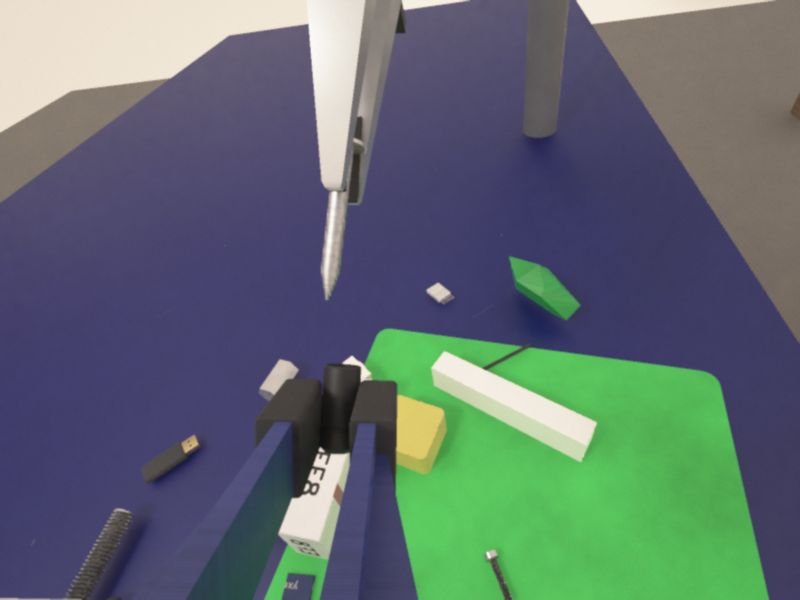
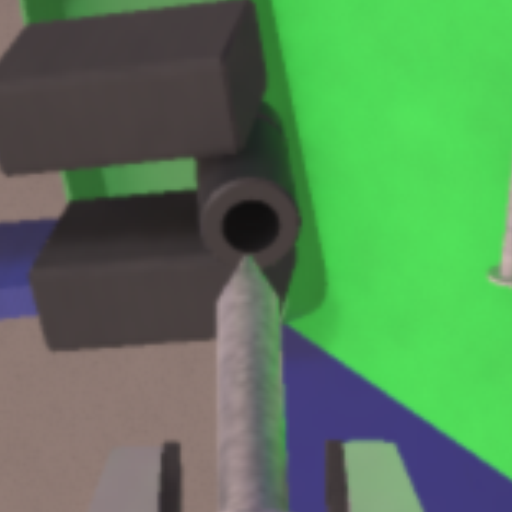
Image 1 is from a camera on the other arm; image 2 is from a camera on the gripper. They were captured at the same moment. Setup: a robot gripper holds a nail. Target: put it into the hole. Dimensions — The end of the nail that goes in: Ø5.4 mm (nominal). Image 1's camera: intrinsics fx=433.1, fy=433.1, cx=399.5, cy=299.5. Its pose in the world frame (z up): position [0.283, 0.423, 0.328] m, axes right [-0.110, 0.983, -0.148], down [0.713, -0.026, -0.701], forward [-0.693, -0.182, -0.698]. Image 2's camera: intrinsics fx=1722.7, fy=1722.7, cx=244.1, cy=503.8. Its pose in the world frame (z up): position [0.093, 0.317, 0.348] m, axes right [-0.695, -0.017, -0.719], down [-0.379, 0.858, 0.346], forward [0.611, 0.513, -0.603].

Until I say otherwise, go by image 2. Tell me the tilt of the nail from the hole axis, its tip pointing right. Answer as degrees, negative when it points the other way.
2.9

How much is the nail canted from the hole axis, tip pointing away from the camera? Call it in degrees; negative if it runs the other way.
-2.9

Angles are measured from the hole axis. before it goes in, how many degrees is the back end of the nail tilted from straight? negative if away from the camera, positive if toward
-2.9°

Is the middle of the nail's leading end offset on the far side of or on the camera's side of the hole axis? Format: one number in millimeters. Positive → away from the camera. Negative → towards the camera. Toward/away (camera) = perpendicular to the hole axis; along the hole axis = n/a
-5.9

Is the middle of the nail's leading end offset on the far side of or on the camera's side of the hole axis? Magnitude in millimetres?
camera's side, 5.9 mm

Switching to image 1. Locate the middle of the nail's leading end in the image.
(327, 299)

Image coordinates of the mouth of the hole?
(343, 365)

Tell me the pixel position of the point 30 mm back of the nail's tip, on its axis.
(338, 196)

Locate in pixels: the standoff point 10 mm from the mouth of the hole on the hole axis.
(345, 330)

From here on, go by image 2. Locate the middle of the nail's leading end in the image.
(247, 259)

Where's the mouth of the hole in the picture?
(250, 226)

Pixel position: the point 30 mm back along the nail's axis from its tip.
(252, 453)

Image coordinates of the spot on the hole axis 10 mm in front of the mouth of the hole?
(256, 271)

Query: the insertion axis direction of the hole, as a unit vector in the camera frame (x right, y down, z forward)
[-0.06, -0.58, 0.81]

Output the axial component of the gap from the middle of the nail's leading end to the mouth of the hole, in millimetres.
18.4 mm

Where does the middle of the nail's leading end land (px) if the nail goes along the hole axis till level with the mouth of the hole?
(237, 175)

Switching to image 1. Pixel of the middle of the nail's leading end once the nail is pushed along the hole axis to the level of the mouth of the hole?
(322, 364)

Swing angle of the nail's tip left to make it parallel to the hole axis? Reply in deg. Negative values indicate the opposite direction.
-2.3

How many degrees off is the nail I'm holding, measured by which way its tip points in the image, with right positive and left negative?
-2.3°
